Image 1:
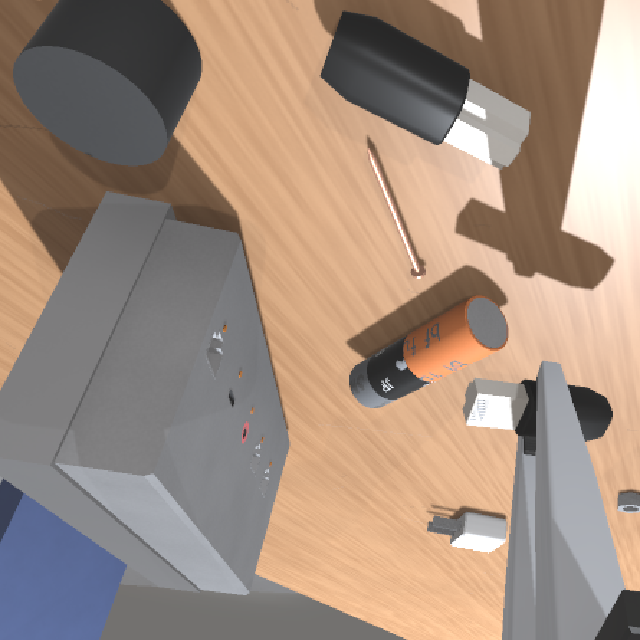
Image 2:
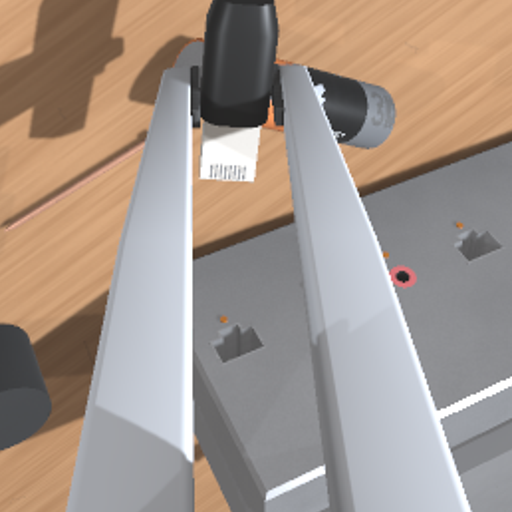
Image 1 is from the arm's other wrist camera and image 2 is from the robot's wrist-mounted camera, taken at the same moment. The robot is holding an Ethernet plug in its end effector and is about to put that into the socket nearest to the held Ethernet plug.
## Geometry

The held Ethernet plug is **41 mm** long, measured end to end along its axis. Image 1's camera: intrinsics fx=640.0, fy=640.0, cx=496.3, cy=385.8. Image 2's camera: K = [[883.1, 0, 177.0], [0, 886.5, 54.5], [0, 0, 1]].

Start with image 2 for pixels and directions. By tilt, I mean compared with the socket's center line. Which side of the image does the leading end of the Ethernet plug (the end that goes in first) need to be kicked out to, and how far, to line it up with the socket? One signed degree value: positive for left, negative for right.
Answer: -6°
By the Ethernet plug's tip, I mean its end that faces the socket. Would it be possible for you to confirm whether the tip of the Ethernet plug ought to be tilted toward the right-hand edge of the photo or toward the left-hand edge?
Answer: It ought to be tilted toward the right-hand edge.
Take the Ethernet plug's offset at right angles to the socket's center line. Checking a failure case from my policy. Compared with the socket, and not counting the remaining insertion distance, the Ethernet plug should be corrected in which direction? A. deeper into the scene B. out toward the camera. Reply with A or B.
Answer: A
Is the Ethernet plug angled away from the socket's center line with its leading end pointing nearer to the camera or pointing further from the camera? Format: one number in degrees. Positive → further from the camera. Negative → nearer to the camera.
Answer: -13
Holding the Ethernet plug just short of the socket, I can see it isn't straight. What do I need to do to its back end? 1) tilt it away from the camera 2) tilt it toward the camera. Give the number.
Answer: 2
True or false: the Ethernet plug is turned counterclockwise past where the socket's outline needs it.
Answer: False
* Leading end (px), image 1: [469, 401]
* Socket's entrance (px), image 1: [214, 354]
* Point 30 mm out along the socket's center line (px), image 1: [327, 374]
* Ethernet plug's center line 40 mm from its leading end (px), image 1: [597, 416]
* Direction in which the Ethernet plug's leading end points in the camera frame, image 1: [-0.93, -0.12, -0.35]
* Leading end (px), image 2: [226, 172]
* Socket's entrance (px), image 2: [237, 344]
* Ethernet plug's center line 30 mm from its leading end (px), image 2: [239, 47]
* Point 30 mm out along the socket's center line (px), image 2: [237, 272]
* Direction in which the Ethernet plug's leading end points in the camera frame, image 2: [-0.07, 0.90, 0.43]
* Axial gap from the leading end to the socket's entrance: 69.6 mm
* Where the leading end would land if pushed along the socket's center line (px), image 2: [228, 359]
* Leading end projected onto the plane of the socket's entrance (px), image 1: [207, 356]
